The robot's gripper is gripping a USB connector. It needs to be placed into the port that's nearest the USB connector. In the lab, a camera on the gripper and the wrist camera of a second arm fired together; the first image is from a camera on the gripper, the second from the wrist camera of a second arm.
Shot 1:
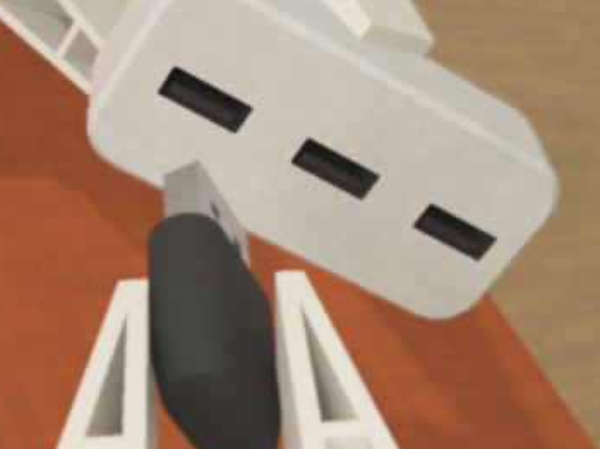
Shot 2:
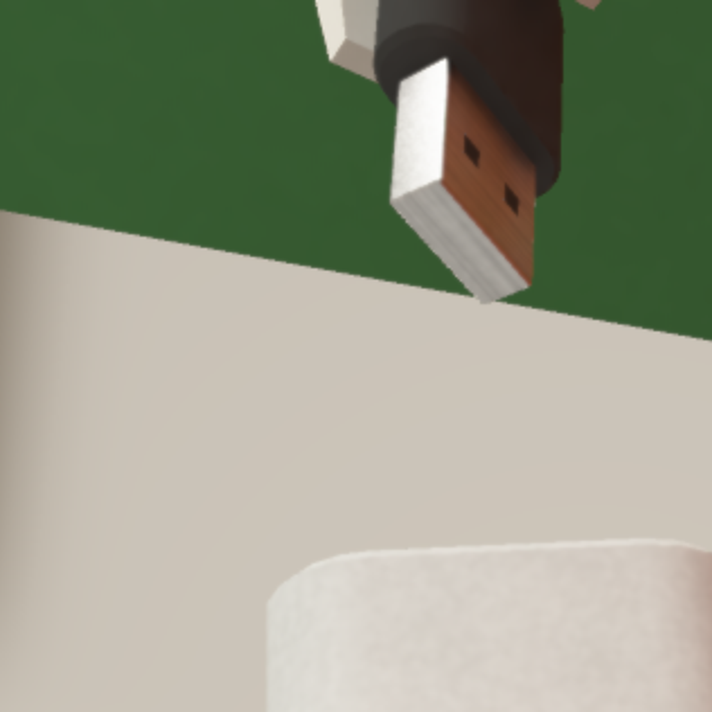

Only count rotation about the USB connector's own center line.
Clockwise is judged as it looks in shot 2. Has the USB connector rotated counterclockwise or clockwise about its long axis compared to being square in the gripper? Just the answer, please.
Clockwise

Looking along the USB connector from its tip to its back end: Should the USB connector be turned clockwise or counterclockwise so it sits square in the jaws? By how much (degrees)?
24.9° counterclockwise

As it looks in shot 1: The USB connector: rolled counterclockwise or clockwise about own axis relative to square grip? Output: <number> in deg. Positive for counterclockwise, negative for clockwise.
24.9

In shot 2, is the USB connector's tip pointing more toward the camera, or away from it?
Toward

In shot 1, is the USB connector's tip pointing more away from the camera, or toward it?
Away

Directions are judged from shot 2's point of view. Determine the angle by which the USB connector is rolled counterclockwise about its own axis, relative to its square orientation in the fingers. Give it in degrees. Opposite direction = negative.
-24.9
